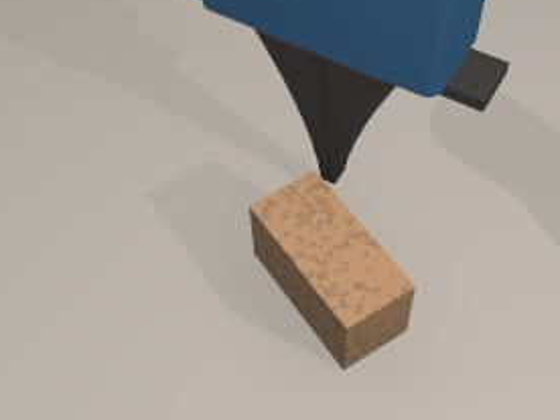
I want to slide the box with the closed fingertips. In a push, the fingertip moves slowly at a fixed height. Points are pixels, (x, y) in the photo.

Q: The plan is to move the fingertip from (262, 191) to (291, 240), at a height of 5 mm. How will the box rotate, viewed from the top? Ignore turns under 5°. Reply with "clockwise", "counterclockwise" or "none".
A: none
